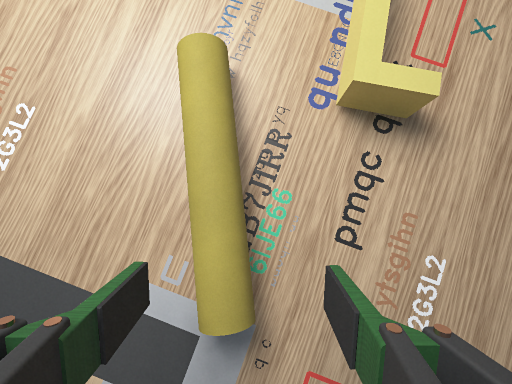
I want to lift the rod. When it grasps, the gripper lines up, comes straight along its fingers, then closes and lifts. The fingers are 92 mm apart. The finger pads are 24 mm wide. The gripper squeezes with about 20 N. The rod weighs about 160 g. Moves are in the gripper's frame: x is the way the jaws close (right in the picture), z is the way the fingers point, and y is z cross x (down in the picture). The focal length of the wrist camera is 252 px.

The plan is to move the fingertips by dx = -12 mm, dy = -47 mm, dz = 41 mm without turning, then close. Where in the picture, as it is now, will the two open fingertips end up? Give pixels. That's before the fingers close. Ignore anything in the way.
[154, 184] and [293, 186]

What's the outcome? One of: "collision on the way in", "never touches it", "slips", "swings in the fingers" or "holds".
holds
